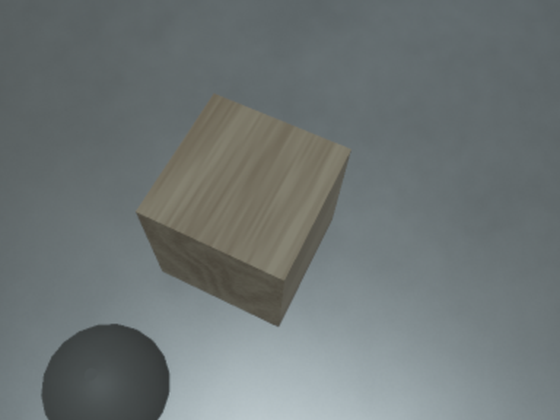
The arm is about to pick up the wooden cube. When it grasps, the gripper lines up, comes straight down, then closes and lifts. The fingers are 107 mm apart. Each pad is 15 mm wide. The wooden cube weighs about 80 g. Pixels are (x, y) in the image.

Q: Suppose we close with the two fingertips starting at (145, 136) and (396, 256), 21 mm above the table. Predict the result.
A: It's held firmly, and lifts cleanly.
